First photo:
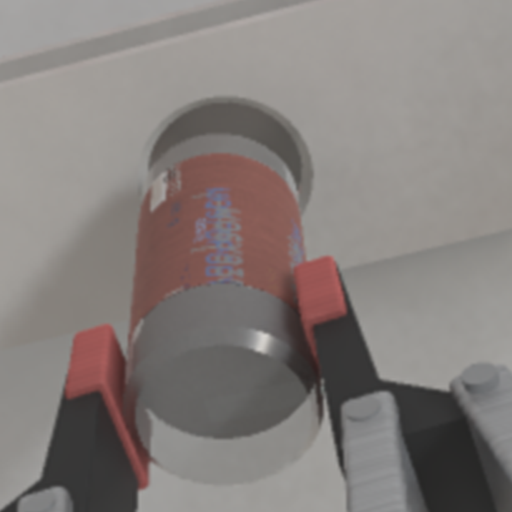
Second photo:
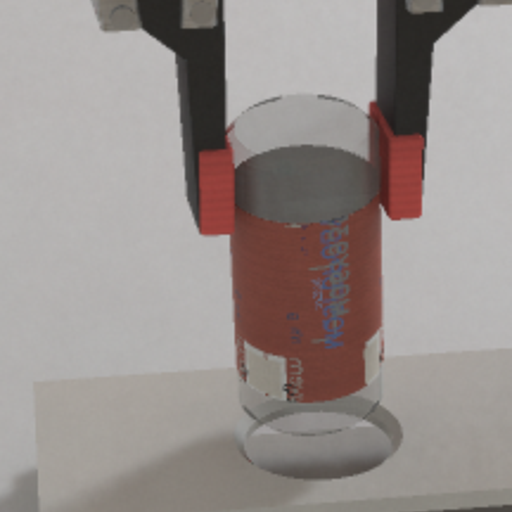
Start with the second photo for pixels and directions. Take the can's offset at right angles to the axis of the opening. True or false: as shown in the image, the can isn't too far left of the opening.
False

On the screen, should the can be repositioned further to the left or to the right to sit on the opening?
It should be repositioned further to the right.

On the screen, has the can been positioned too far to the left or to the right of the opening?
It has been positioned too far to the left.

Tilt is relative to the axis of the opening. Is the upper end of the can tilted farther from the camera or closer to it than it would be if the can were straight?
closer
